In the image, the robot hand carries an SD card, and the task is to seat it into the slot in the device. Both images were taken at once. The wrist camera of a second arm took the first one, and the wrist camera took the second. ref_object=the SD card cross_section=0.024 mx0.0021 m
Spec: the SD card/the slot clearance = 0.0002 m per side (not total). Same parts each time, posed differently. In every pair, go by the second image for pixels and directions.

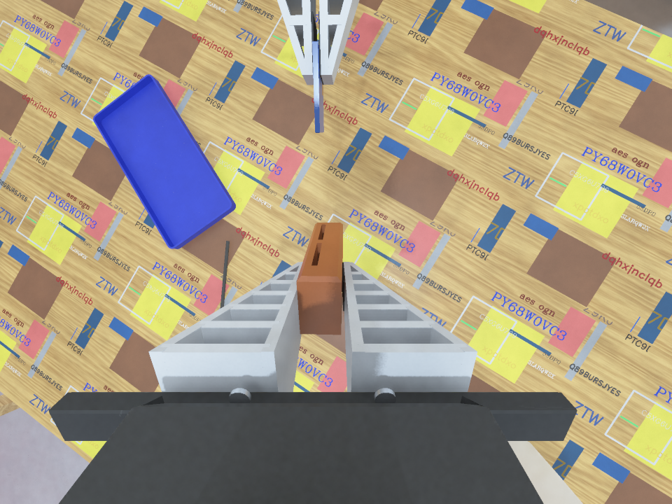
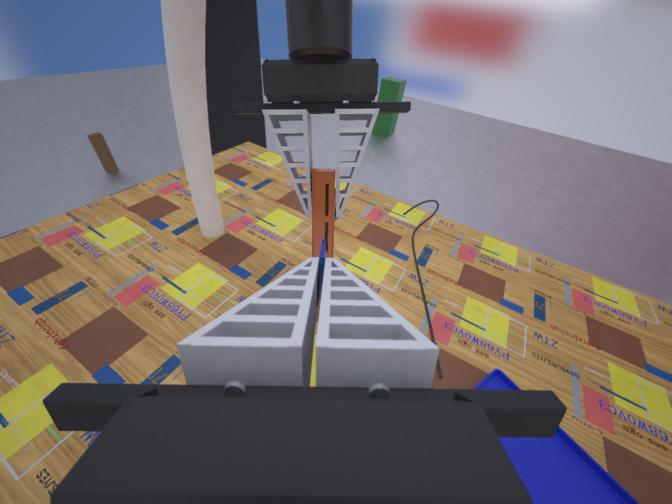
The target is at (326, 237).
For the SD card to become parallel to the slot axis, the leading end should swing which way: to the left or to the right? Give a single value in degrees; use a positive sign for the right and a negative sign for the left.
0
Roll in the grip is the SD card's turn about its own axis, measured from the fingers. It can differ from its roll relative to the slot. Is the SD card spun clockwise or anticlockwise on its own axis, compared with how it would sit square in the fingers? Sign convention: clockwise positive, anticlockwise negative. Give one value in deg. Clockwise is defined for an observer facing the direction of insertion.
0
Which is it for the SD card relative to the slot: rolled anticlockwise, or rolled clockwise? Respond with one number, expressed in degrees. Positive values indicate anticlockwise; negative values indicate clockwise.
0
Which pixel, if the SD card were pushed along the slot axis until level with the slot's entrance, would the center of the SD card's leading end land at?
(326, 237)

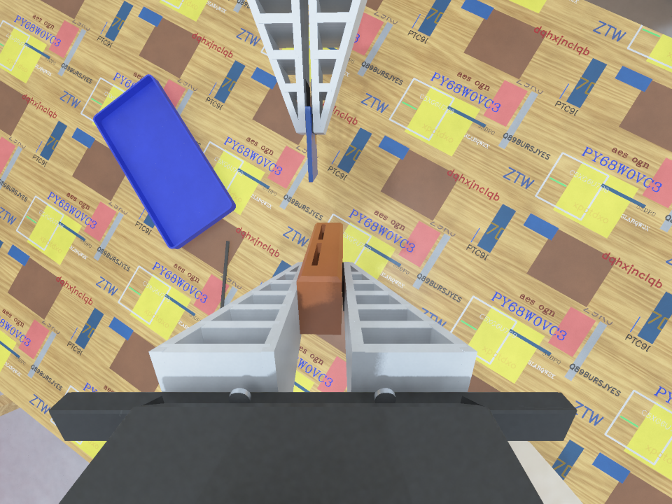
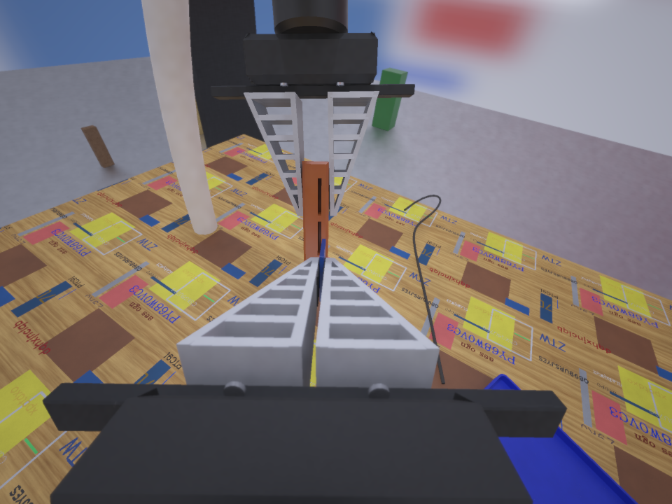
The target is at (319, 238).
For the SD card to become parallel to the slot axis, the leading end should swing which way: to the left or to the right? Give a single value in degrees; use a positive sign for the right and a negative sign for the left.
0
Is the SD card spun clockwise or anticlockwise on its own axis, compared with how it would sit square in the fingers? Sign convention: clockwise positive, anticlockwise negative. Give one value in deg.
0
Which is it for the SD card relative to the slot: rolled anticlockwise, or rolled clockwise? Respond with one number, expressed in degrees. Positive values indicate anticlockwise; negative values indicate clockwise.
0
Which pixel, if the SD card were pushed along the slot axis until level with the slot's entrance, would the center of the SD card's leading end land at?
(325, 244)

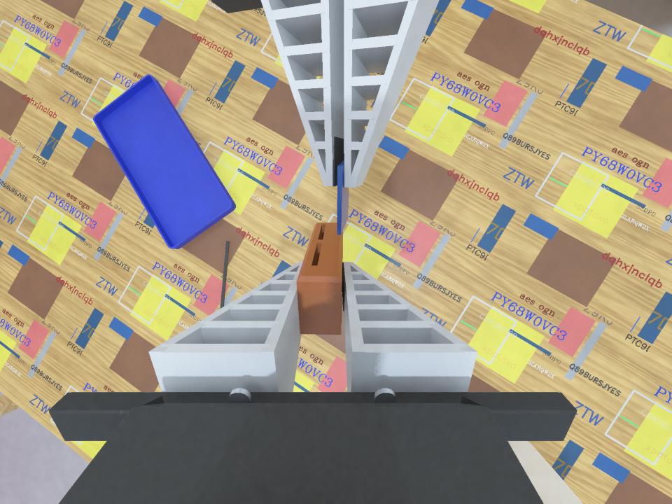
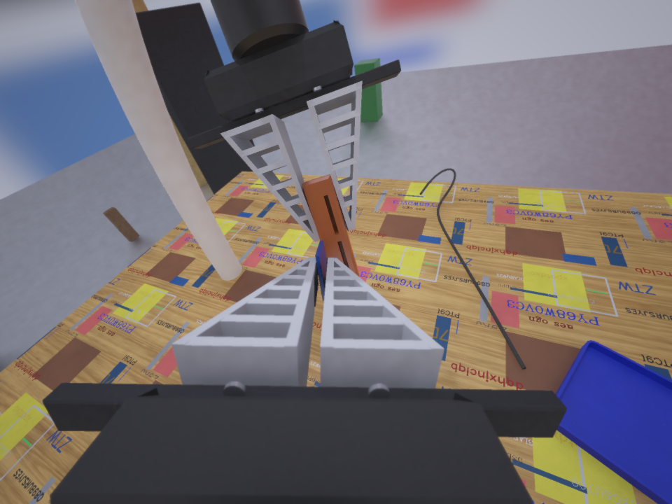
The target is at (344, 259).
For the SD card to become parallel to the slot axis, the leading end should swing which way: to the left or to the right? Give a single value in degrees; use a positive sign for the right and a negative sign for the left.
-1
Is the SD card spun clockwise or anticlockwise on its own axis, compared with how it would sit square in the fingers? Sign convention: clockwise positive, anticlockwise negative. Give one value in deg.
-9
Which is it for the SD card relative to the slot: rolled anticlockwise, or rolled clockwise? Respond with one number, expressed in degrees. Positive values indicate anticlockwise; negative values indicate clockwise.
-8
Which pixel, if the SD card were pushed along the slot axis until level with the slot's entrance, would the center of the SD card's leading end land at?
(325, 256)

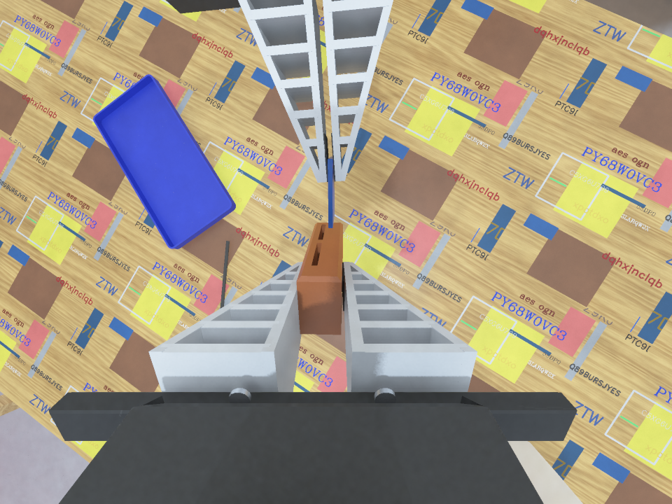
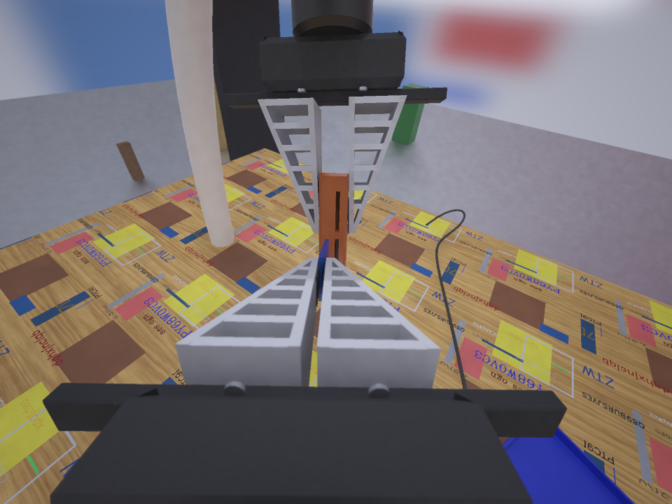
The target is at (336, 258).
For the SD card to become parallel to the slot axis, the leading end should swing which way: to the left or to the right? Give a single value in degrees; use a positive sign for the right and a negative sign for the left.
1
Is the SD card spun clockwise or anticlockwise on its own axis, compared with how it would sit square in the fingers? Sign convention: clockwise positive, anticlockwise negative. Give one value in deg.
0
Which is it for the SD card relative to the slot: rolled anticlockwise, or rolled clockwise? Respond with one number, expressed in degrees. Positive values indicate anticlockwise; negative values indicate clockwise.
0
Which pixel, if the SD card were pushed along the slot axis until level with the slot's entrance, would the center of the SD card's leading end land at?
(327, 255)

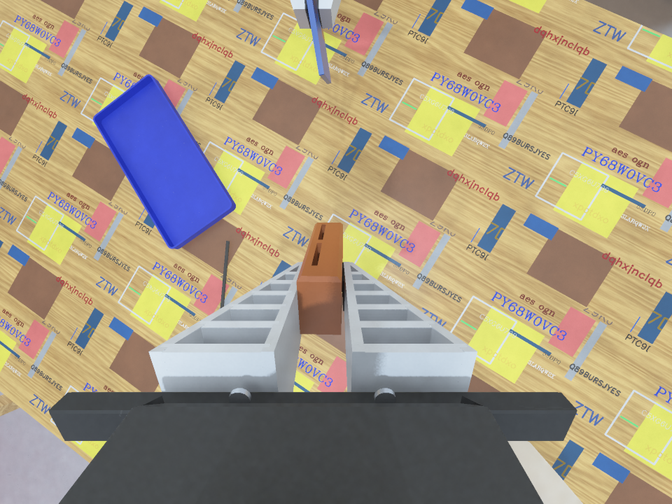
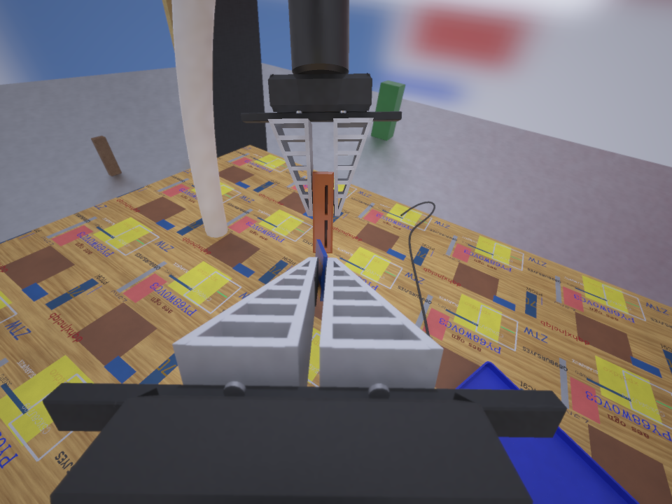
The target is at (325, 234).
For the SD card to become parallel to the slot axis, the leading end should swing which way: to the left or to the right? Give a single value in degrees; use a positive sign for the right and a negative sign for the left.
10
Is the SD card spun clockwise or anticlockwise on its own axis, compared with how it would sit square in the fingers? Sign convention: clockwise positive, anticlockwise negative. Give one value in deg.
4
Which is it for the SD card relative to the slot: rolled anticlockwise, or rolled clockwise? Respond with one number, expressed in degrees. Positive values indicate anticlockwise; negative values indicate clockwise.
-4
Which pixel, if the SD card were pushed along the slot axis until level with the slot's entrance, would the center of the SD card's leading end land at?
(322, 232)
